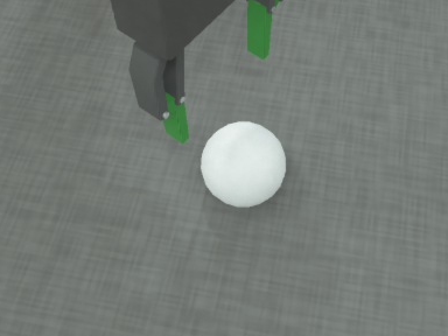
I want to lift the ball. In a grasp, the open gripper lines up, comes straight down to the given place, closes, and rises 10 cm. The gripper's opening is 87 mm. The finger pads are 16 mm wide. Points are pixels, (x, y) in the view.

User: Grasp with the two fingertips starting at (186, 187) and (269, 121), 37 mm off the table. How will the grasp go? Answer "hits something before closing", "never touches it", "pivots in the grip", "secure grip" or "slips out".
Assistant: secure grip
